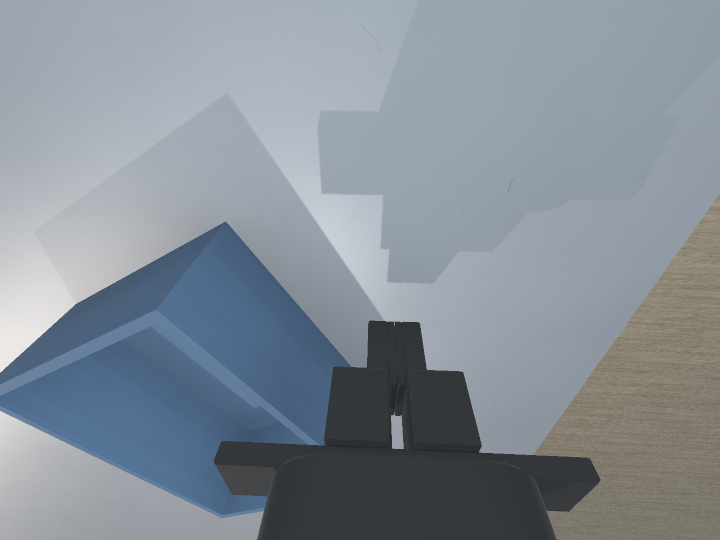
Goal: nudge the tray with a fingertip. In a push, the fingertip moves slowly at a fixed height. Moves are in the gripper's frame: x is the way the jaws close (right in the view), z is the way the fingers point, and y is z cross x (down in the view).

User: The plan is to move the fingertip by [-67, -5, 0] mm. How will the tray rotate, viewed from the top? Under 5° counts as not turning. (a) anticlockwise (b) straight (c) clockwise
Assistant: a

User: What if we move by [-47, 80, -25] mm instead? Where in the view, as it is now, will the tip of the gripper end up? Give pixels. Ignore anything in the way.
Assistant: [289, 483]

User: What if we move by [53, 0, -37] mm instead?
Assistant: [569, 434]

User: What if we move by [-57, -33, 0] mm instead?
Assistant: [237, 268]
